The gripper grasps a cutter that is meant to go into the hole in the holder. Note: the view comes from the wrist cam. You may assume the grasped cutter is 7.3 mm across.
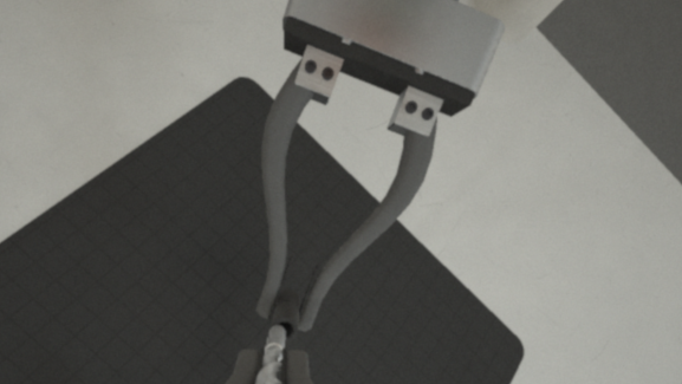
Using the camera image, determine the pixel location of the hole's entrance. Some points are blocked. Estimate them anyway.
(284, 330)
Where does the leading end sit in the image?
(277, 332)
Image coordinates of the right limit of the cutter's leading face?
(283, 333)
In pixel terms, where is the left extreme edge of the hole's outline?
(276, 329)
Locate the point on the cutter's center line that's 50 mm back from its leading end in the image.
(272, 361)
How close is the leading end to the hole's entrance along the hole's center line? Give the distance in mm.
0.8 mm
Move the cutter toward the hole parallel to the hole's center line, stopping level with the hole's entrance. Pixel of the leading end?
(277, 332)
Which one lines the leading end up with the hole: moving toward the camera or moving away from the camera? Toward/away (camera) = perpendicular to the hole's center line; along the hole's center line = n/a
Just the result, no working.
toward
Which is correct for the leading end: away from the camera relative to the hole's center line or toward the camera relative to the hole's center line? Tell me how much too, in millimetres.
away, 1.5 mm
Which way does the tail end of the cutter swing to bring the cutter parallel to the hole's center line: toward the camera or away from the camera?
away
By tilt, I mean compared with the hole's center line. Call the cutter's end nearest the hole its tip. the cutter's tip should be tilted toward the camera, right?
yes
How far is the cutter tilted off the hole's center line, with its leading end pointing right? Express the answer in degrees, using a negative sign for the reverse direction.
0
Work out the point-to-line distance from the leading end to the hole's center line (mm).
3.4 mm
